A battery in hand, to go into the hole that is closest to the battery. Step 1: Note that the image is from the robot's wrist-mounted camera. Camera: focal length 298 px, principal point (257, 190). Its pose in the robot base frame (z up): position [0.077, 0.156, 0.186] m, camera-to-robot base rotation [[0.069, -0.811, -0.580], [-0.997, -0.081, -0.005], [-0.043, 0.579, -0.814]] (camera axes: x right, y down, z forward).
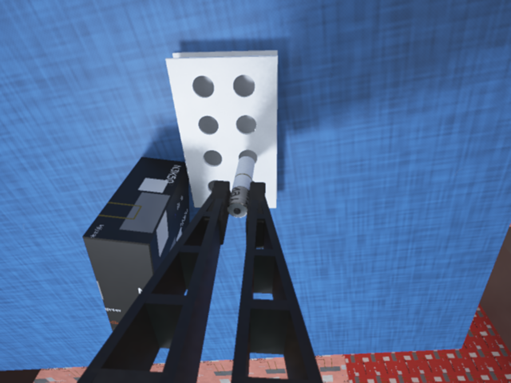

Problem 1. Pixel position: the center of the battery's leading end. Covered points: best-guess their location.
(246, 163)

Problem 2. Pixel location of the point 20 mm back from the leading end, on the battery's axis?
(242, 182)

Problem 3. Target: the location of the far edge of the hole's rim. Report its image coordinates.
(246, 166)

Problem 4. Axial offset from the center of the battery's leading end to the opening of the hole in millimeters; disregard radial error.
10.0 mm

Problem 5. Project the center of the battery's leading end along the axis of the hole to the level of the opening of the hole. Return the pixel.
(247, 155)

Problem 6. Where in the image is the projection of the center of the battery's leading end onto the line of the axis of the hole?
(246, 166)

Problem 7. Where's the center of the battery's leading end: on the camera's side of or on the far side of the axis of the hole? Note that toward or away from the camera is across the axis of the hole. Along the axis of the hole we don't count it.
Camera's side

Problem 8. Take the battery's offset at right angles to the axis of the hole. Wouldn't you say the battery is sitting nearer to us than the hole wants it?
Yes

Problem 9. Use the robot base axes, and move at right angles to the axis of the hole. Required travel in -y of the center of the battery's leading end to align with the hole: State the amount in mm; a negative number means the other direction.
0.2

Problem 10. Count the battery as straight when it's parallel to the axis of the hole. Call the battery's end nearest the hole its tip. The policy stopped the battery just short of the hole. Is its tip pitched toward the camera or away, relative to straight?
Its tip is pitched toward the camera.

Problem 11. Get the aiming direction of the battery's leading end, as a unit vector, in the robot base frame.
[0.05, -0.03, -1.00]

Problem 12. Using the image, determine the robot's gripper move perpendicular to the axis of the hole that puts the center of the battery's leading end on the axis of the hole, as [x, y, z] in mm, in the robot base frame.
[-2.1, -0.2, 0.0]

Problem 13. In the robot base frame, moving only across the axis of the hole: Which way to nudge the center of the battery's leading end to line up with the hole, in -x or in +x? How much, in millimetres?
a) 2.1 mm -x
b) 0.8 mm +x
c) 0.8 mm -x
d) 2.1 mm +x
a

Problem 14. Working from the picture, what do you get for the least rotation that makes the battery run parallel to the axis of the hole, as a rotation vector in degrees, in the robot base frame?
[2, 3, 0]
